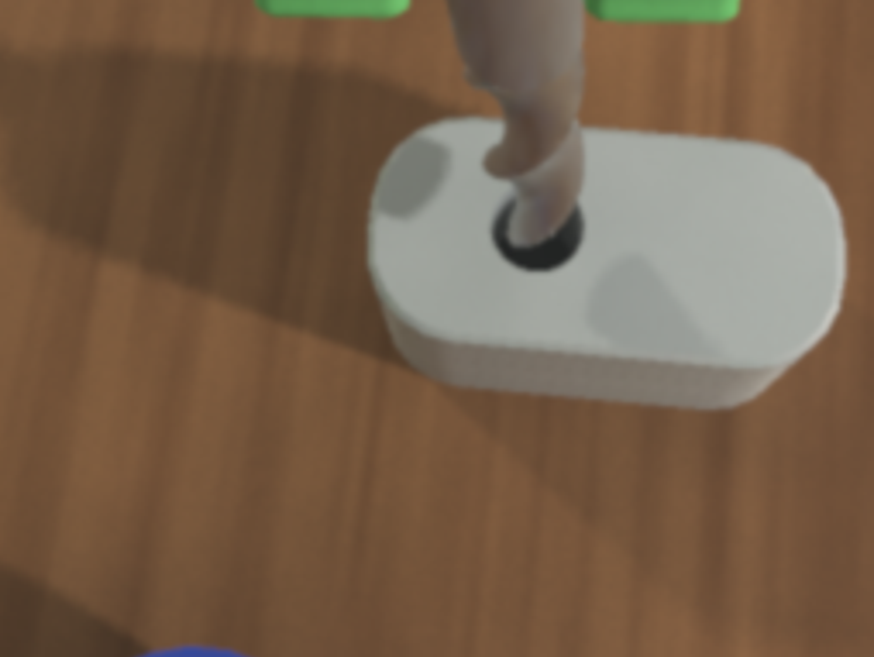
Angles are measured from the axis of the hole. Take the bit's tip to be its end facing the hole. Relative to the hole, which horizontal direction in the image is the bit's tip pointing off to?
Right

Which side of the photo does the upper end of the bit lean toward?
The left.
